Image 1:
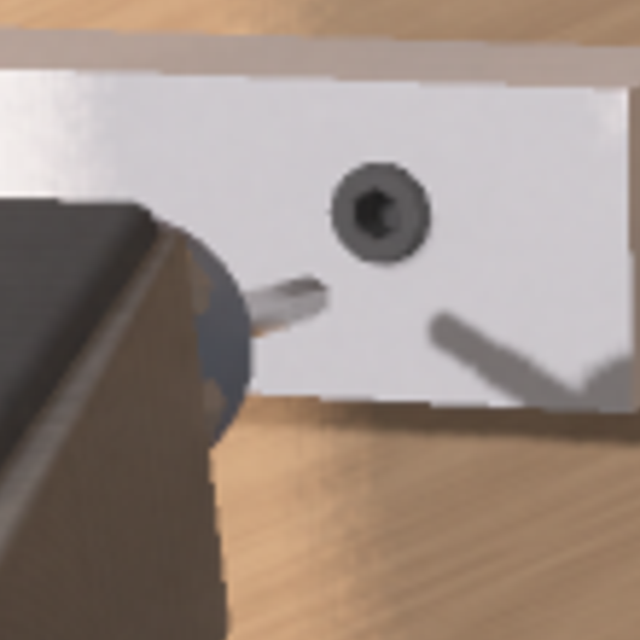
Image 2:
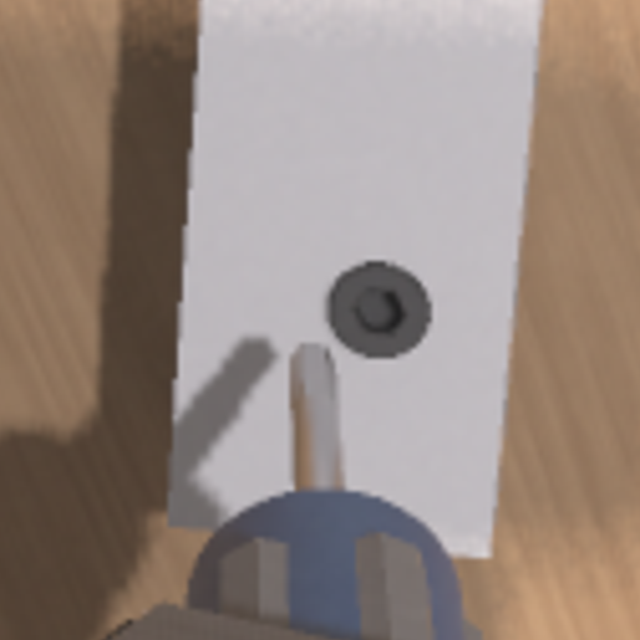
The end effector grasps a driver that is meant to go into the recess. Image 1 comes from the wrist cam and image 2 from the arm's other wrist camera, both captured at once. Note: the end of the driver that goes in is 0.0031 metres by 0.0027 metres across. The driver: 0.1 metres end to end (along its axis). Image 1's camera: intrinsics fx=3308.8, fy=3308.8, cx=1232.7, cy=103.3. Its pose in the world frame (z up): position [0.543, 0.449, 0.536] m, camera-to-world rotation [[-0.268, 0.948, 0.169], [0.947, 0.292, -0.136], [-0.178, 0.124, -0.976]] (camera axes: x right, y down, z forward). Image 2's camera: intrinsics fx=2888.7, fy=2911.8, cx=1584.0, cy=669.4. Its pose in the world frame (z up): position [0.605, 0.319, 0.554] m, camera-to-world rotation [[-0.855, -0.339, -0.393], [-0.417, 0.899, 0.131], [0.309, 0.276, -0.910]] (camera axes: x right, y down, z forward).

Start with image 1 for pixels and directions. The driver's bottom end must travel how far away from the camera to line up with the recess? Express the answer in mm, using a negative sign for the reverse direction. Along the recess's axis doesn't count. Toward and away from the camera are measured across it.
0.2
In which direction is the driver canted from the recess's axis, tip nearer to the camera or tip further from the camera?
further
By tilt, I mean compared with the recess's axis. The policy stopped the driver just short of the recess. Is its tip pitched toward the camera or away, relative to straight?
Its tip is pitched away from the camera.
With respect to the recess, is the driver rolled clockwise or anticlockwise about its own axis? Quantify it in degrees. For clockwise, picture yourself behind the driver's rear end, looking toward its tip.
Hard to tell from this view: probably between 17° clockwise and 12° anticlockwise. I'd look again from closer, or from another side.
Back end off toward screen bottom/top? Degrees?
Toward screen top, 2°
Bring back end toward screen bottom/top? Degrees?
Toward screen bottom, 2°
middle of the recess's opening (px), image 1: (375, 215)
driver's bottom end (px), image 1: (310, 298)
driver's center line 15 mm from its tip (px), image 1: (245, 315)
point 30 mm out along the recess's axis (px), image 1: (167, 290)
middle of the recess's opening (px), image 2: (378, 312)
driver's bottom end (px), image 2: (311, 360)
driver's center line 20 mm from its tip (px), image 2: (318, 473)
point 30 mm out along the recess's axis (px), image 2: (346, 387)
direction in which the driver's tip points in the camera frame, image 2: [-0.38, -0.46, 0.81]
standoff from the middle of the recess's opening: 13.8 mm
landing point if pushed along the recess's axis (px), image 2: (328, 327)
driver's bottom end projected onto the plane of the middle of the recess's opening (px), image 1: (397, 263)
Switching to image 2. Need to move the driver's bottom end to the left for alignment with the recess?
no
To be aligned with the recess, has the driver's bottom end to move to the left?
no
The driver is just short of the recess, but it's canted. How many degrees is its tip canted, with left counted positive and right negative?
+5°
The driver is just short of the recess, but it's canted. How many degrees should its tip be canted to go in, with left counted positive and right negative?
-5°
